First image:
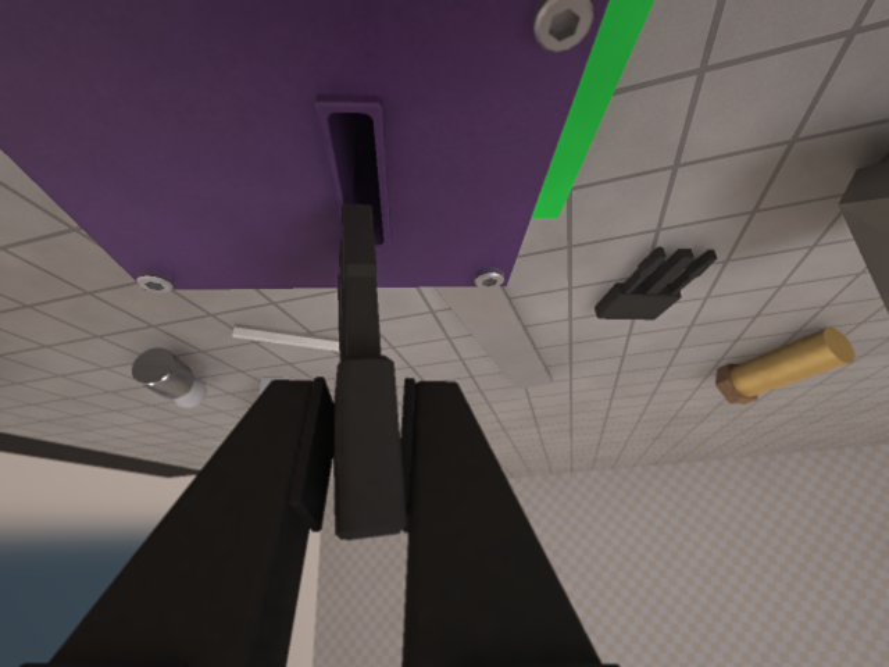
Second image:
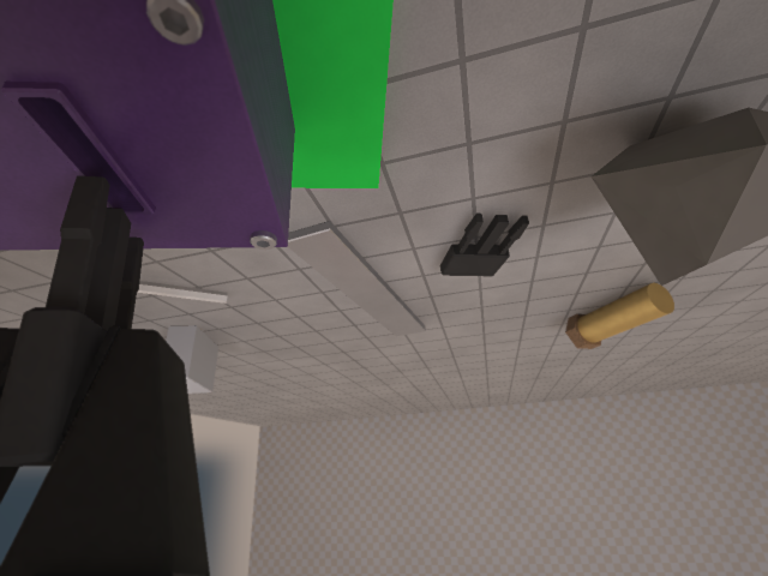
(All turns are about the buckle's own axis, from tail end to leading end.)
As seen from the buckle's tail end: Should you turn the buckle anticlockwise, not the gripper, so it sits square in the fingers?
Yes
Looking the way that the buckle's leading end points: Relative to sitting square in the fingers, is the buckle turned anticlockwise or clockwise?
Clockwise
